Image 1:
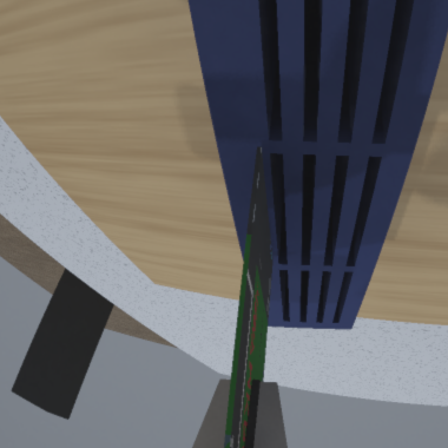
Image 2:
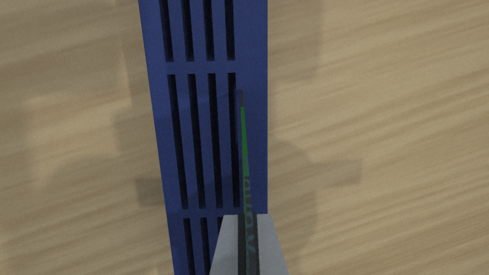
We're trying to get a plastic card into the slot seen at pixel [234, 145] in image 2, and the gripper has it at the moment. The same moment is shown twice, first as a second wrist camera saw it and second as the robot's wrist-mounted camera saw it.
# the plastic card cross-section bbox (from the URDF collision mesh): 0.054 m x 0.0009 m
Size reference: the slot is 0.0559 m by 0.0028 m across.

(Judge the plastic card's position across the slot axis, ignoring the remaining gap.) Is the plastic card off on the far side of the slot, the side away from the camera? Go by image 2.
Yes
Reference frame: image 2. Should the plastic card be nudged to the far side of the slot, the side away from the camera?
No
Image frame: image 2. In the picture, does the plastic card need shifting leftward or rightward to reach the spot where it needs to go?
It needs shifting leftward.
